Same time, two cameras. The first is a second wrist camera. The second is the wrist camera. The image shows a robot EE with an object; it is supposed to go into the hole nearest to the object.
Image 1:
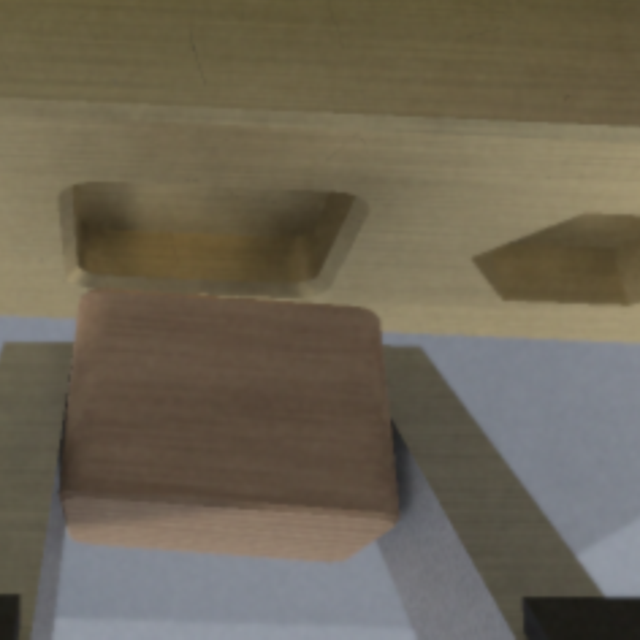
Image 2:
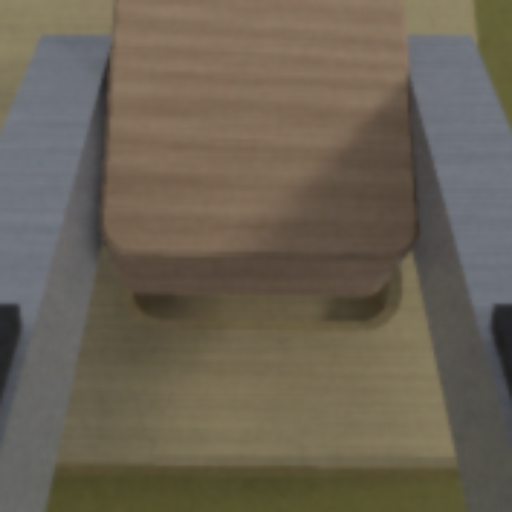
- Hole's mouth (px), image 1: (205, 246)
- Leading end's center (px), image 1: (219, 341)
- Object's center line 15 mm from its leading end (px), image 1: (218, 466)
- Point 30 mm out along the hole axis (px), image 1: (207, 484)
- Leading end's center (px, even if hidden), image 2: (251, 163)
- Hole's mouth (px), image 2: (261, 192)
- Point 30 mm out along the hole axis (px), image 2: (269, 121)
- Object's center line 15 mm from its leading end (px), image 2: (257, 126)
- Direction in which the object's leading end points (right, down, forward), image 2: [-0.06, 0.40, 0.91]
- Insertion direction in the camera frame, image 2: [-0.03, 0.40, 0.91]
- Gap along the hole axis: 13.0 mm
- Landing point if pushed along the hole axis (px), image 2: (249, 191)
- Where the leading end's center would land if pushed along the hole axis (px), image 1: (217, 247)

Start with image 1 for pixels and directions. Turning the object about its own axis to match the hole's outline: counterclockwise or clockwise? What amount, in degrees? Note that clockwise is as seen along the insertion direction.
0°

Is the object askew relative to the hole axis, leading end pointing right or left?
Right

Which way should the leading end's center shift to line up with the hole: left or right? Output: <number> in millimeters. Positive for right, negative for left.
-1.9

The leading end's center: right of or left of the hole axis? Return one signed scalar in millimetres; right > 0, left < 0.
1.9

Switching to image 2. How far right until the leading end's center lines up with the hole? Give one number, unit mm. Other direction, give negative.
1.9

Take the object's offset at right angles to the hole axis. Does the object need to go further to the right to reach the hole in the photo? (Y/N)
Y
